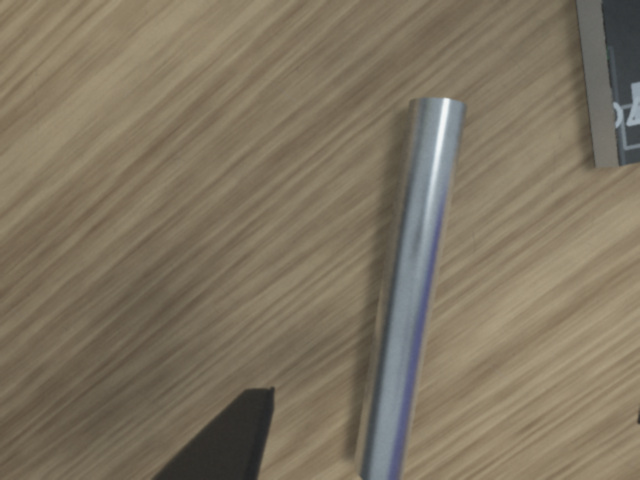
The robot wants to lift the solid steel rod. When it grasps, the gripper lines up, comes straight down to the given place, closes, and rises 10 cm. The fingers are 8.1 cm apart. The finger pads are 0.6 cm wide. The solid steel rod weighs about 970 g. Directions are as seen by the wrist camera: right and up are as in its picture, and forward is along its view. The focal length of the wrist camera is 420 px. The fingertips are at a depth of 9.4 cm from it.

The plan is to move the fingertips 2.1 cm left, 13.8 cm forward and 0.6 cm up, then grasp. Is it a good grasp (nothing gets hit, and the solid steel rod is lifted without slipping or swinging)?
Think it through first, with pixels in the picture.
Open fingertips: (263, 293) and (409, 298)
Their height above the table: 0.5 cm
Way in: a finger hits the solid steel rod at (419, 305).
Answer: No

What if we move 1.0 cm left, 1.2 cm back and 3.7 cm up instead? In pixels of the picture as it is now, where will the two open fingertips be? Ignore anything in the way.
(219, 232) and (636, 244)

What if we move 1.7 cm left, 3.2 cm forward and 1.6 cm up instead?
(231, 305) and (501, 314)
